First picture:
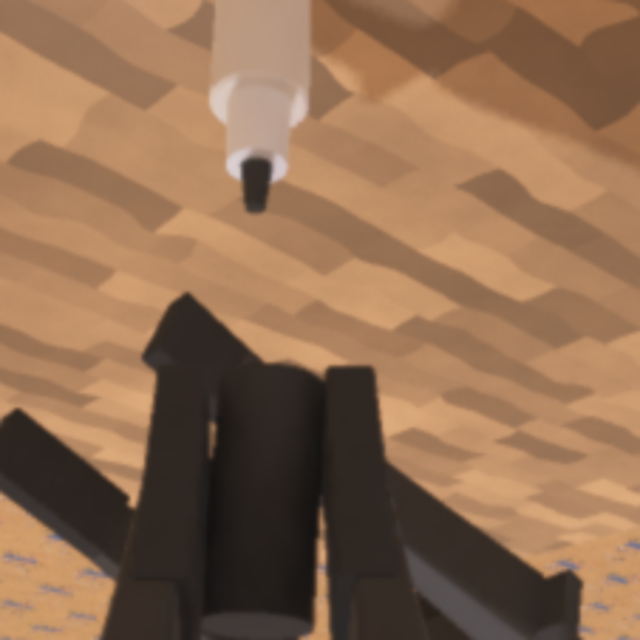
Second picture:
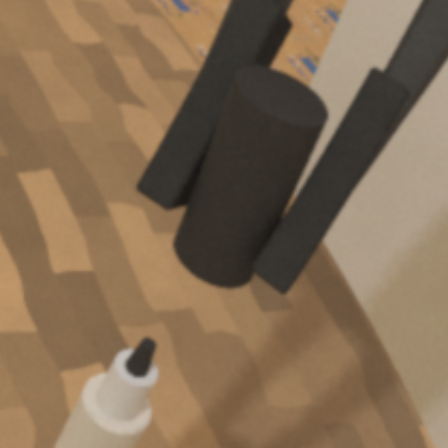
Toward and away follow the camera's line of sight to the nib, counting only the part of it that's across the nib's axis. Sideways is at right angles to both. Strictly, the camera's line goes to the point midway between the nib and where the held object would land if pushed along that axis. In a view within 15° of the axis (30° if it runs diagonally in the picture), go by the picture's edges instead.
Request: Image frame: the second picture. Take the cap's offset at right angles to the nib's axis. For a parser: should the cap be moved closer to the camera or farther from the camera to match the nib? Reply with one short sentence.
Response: It should be moved farther from the camera.
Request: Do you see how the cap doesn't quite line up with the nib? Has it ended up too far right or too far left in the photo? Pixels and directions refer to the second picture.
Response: It's ended up too far right.
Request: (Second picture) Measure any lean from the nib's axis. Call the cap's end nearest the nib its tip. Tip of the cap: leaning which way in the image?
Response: Right
